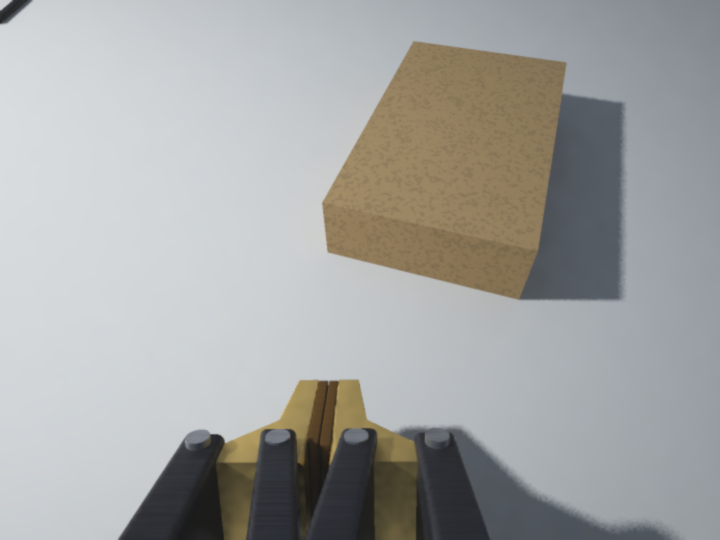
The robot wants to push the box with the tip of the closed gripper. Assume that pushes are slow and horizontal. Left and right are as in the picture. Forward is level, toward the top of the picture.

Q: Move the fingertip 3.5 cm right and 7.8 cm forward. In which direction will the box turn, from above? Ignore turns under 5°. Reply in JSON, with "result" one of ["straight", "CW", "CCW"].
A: {"result": "straight"}

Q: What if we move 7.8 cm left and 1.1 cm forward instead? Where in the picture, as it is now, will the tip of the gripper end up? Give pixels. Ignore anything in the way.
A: (40, 376)

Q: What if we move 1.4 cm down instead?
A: (335, 436)

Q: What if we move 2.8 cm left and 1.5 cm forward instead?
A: (228, 363)

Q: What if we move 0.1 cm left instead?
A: (326, 414)

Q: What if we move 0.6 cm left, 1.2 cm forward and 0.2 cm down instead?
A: (310, 375)

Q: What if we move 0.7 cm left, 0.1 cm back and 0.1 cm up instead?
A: (300, 415)
